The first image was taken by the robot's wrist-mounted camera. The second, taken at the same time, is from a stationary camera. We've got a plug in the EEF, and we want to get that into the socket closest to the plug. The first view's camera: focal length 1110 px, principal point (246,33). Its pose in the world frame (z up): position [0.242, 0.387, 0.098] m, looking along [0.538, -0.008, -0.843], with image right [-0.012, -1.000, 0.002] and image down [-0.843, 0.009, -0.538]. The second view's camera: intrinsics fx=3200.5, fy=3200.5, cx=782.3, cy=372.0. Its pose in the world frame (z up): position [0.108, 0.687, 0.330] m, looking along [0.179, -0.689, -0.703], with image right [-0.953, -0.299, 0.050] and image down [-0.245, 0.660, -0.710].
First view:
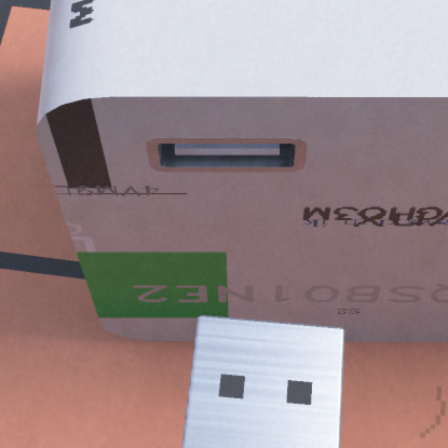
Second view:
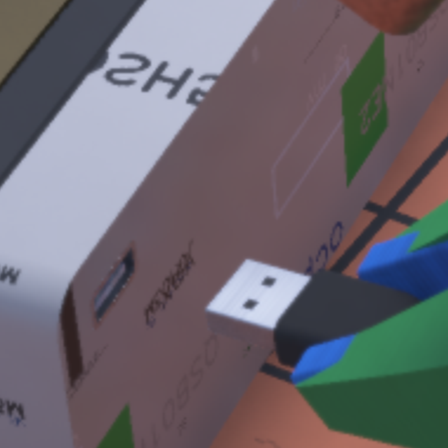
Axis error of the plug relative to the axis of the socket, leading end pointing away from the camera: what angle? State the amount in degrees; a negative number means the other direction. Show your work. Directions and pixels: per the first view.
If it were straight, the plug would be seen about 72° from end-on
It's seen about 68° from end-on
Its back end leans 72 - 68 = 4° nearer to the camera, so its leading end points further from the camera
Answer: 4

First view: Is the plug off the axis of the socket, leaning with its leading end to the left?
No

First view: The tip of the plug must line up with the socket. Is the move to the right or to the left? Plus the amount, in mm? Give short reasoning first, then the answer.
Leading end at (270,330), socket at (226,155)
Gap along the axis ≈ 16.2 mm
Pushed straight in, it lands at (268,154)
Its miss has a component of 41.6 px to the right
Scale that way ≈ 11.03 px/mm
Offset = 41.6 / 11.03 = 3.8 mm
Answer: Left, 3.8 mm

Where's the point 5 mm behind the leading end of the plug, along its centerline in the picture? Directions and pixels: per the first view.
(265,390)

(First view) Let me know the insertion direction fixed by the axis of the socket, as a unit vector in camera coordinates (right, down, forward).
[0.00, -0.84, 0.54]

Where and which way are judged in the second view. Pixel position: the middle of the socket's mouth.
(114,284)

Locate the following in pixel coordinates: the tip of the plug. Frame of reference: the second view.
(227,294)

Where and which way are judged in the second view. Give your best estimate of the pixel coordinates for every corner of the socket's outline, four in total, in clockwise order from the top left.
(131,245), (134,270), (96,324), (93,300)

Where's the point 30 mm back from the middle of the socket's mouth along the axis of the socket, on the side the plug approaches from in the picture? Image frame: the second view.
(304,336)

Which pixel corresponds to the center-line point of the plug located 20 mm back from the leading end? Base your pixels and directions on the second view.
(348,329)

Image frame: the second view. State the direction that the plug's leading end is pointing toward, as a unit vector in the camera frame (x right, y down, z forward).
[-0.92, -0.26, 0.30]

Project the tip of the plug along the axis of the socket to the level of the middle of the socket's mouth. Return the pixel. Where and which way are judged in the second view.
(125,267)

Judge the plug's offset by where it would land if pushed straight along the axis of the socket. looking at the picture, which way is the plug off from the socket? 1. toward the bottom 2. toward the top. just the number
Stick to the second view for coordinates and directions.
2

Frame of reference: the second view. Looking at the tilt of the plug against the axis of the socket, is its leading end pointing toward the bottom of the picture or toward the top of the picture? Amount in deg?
Up, 1°
